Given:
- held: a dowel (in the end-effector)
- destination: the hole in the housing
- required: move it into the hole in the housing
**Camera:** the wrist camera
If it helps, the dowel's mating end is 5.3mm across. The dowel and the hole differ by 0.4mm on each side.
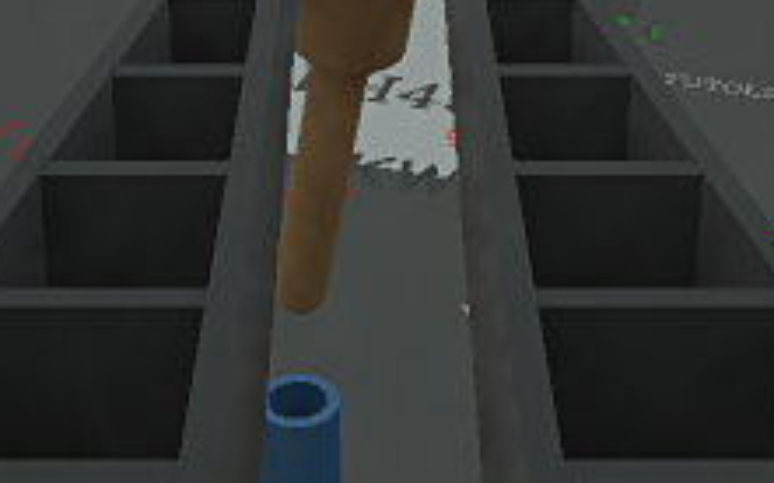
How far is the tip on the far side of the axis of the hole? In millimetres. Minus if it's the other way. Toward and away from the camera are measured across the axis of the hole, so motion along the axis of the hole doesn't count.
+0.7
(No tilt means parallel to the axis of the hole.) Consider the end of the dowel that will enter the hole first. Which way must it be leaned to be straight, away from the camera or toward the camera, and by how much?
Toward the camera, 9°
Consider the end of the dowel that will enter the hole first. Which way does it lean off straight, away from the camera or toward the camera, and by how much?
Away from the camera, 9°
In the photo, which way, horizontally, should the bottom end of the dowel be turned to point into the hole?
Right
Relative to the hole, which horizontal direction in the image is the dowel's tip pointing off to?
Left
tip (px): [296, 306]
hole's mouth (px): [297, 400]
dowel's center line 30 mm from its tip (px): [342, 52]
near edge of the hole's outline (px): [297, 419]
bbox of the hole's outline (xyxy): [267, 381, 327, 419]
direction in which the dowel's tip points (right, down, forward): [-0.16, 0.87, 0.46]
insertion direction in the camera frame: [0.00, 0.95, 0.33]
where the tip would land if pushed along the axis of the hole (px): [298, 395]
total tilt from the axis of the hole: 13°
